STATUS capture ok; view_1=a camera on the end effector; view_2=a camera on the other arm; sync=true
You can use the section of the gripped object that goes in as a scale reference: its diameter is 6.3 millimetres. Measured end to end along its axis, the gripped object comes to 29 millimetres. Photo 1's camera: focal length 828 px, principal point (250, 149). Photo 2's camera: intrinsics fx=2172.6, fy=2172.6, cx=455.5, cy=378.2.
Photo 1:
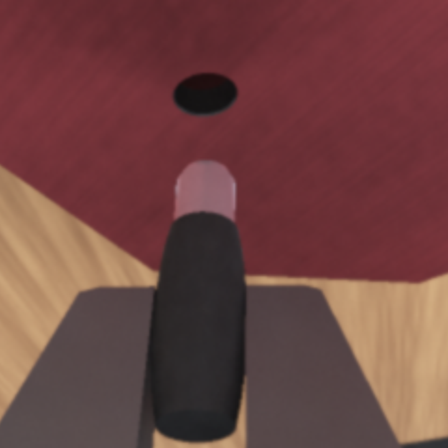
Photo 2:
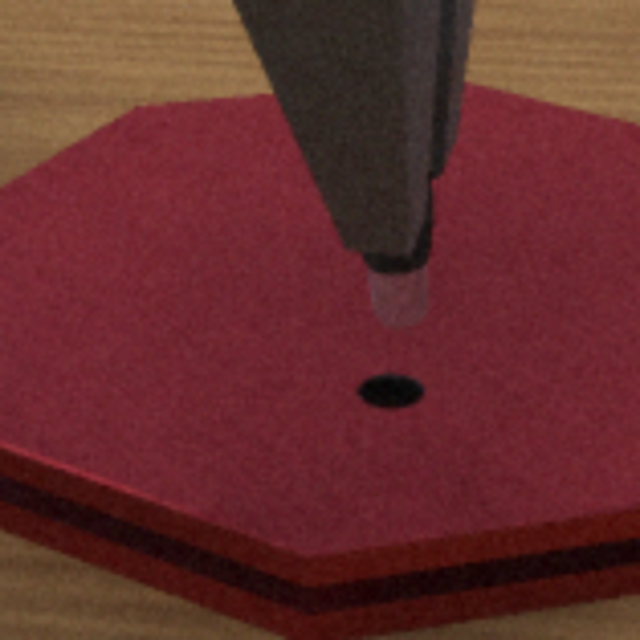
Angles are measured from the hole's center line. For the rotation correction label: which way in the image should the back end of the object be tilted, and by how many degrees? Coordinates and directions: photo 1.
Right, 6.1°
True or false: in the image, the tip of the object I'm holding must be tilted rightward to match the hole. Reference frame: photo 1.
False
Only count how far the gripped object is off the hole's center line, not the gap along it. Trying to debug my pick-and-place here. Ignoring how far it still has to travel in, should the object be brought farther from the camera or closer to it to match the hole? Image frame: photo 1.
Closer
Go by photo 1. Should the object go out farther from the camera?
No
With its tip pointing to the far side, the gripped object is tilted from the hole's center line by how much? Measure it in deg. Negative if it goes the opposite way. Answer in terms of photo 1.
+3.8
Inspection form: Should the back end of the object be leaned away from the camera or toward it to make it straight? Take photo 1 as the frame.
The back end should be leaned 3.8° away from the camera.
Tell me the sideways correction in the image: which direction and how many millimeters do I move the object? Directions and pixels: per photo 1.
Right, 0.8 mm
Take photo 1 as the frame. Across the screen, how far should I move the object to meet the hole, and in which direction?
0.8 mm to the right
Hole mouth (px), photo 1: (205, 95)
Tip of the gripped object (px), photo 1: (206, 174)
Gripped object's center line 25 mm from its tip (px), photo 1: (197, 388)
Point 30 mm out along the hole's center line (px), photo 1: (230, 332)
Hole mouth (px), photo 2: (391, 391)
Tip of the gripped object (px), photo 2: (402, 315)
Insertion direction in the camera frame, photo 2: [-0.02, 0.85, 0.52]
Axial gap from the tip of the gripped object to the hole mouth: 10.5 mm
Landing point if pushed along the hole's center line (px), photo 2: (401, 396)
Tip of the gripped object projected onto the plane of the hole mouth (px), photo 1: (199, 103)
